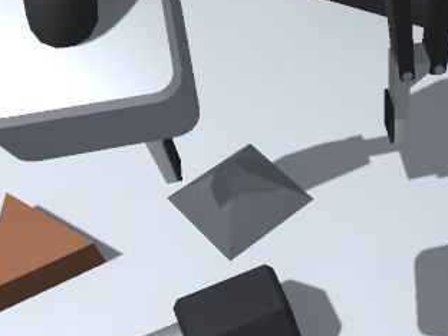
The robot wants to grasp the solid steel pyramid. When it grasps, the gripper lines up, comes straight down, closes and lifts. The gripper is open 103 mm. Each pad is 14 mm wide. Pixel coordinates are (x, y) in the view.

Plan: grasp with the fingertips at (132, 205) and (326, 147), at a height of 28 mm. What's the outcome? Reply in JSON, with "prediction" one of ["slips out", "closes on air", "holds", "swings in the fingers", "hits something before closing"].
{"prediction": "closes on air"}
